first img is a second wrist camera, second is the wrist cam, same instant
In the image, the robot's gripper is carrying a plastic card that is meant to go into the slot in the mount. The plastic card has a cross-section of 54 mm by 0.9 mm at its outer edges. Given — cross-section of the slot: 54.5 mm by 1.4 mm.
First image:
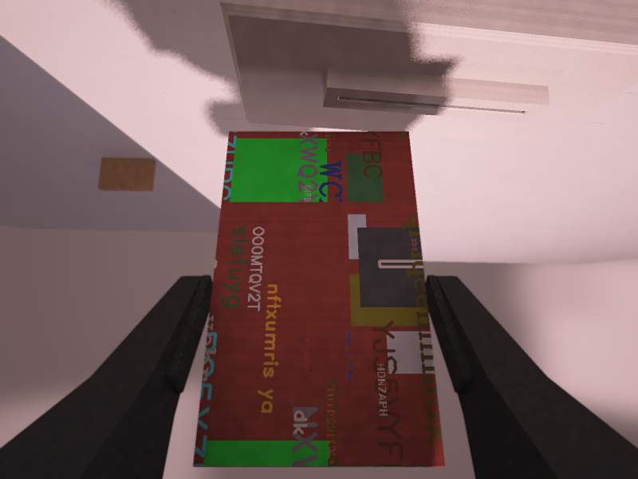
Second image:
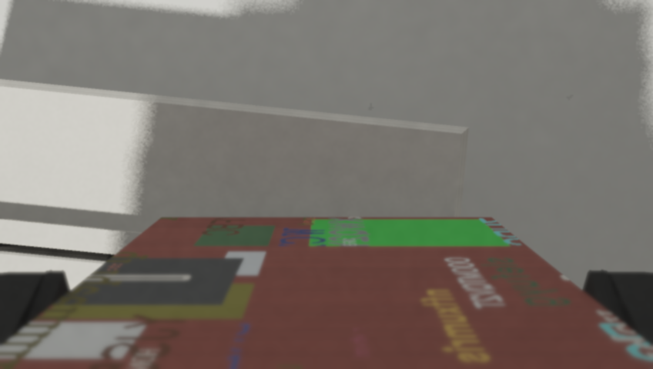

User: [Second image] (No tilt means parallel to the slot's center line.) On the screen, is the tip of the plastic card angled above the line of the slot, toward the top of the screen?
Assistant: Yes

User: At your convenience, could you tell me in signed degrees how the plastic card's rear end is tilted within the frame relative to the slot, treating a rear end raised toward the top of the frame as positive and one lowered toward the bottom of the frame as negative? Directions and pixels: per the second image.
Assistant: -10°

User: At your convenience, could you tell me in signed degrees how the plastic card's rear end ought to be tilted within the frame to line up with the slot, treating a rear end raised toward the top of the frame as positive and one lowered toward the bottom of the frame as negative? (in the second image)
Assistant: +10°

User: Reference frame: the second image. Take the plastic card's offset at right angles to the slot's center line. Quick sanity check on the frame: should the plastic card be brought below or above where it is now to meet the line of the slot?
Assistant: Below

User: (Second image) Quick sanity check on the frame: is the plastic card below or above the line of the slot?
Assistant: Above

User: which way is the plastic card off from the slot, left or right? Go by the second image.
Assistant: right

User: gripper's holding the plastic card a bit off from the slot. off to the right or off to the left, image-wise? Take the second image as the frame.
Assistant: to the right

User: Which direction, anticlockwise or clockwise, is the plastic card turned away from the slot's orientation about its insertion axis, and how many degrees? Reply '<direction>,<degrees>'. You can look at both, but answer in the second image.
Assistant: anticlockwise,6

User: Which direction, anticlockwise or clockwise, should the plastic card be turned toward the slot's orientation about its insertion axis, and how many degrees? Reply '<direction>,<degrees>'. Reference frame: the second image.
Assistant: clockwise,6
